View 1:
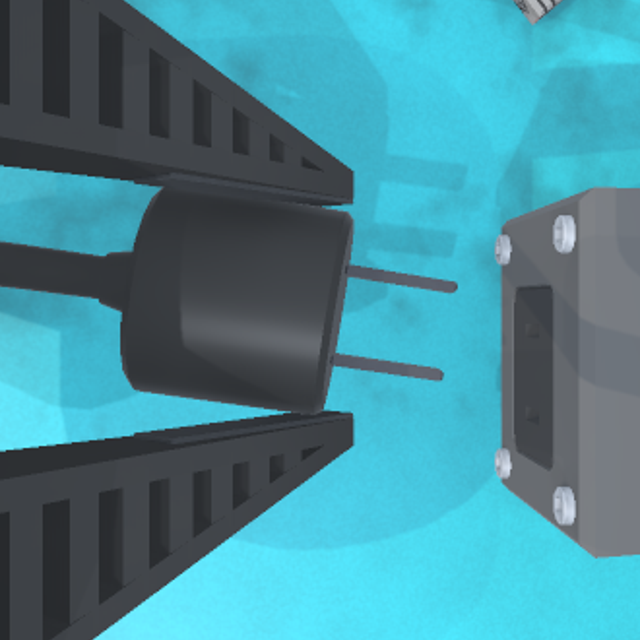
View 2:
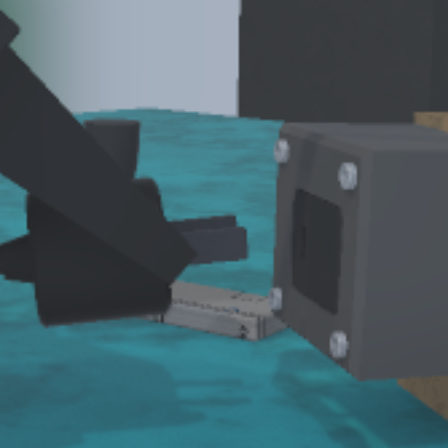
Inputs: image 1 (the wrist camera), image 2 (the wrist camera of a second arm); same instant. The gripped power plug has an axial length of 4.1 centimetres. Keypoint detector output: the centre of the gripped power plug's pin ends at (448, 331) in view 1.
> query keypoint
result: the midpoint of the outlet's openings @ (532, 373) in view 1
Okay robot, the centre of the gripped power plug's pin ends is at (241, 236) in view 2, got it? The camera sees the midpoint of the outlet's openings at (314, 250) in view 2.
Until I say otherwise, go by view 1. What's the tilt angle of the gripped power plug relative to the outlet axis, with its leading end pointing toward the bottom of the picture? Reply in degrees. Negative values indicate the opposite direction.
9

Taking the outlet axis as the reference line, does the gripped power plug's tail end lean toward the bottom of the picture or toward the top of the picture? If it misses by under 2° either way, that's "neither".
Up

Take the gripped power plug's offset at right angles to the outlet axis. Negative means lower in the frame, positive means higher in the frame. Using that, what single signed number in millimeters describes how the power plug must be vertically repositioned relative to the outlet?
-6.3 mm

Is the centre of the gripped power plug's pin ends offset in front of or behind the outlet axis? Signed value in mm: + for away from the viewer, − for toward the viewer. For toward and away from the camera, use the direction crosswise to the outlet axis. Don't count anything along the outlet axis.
-2.1

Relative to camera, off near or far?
Near

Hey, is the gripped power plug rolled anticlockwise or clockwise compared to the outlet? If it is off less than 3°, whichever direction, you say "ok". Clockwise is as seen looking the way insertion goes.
ok

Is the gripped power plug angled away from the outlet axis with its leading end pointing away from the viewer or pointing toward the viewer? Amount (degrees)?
Toward, 6°

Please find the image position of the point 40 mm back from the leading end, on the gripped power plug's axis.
(162, 287)

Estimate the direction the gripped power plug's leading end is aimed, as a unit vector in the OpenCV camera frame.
[0.98, 0.16, 0.15]

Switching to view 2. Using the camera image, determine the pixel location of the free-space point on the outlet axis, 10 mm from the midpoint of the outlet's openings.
(266, 251)

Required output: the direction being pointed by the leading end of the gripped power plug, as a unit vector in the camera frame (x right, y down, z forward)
[0.99, -0.11, 0.00]

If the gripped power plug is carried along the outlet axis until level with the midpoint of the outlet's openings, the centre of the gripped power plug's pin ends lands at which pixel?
(303, 234)

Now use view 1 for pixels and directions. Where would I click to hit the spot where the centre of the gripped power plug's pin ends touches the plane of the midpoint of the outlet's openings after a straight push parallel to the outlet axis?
(535, 330)
